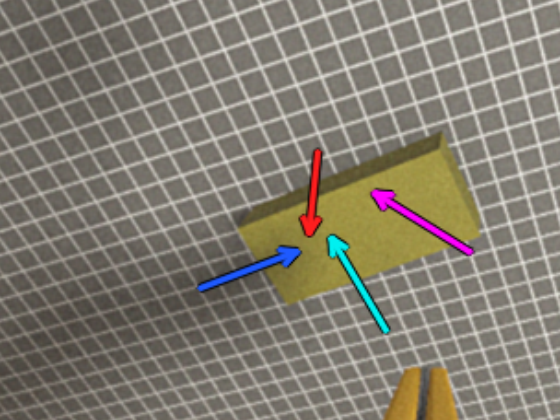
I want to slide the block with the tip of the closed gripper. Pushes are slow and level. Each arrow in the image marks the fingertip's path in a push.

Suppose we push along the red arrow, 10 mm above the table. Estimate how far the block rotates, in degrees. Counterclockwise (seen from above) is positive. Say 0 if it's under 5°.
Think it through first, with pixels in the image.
The push goes from [317, 151] to [309, 233].
In the image, it goes mostly down.
The center of mass is at [362, 220].
The push's line passes left of the center of mass.
Pushing down, left of the center of mass, turns it counterclockwise.
Answer: 28
